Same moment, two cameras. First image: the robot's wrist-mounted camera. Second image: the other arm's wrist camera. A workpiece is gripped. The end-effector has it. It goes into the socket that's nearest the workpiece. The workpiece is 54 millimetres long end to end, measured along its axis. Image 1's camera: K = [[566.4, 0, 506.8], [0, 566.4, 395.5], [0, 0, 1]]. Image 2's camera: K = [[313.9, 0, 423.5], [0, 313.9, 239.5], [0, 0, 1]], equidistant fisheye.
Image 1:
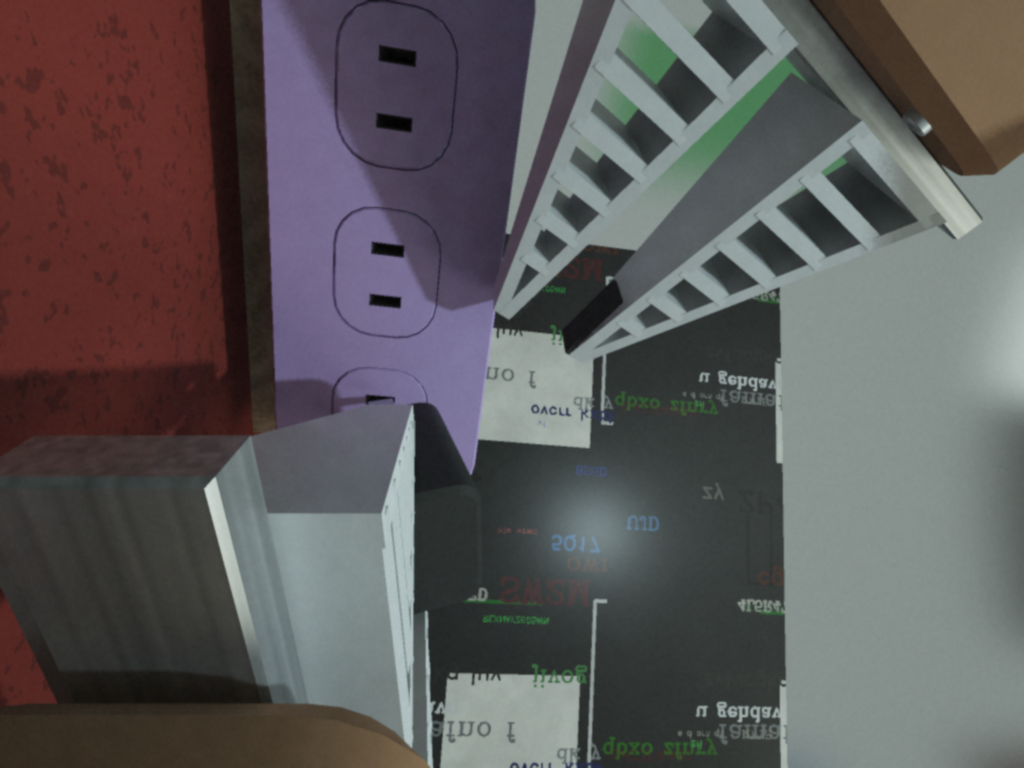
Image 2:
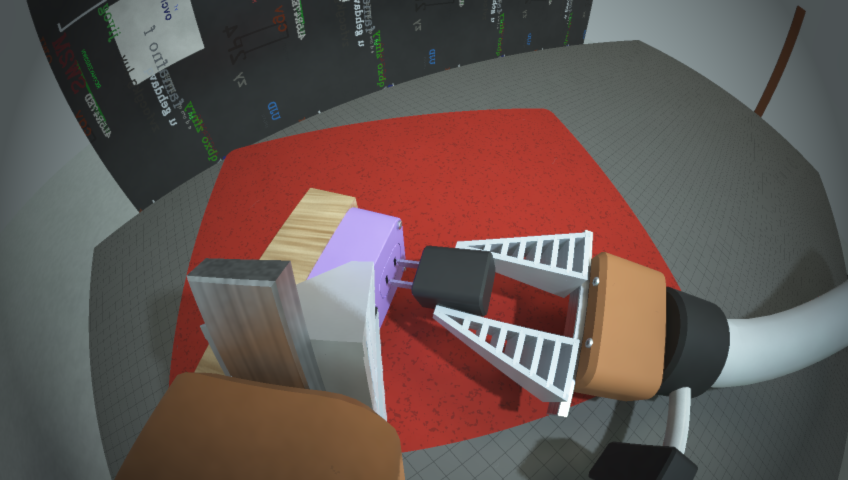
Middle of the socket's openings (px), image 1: (379, 421)
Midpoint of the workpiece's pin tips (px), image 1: (382, 422)
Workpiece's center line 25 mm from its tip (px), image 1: (398, 474)
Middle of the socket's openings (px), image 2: (390, 270)
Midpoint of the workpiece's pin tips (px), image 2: (394, 272)
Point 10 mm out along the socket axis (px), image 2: (407, 275)
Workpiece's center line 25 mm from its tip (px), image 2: (436, 278)
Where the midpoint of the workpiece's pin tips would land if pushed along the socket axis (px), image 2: (390, 271)
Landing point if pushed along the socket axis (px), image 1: (383, 418)
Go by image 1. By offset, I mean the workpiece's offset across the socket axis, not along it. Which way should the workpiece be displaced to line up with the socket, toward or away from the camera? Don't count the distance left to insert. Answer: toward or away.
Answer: away
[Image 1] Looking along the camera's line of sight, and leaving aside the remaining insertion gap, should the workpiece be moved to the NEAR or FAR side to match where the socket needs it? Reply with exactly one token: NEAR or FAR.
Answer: FAR
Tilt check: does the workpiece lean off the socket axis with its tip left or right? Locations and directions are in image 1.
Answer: Left
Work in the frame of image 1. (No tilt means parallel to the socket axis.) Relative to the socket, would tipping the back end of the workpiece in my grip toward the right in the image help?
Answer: No
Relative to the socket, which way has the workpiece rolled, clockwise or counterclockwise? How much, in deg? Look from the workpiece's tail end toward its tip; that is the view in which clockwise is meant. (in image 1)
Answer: 8° counterclockwise
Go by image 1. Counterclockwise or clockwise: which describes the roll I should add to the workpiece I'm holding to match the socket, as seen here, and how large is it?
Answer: Clockwise, 8°.
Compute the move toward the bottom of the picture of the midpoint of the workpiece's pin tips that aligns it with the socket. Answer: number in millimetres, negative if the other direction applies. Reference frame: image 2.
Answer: -0.4
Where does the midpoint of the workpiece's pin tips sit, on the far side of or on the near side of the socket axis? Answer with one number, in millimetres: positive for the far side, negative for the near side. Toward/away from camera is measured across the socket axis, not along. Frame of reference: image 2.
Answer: -1.6
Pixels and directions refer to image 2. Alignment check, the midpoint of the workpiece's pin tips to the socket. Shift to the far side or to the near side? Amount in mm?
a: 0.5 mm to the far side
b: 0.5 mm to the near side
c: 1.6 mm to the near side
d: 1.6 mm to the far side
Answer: d
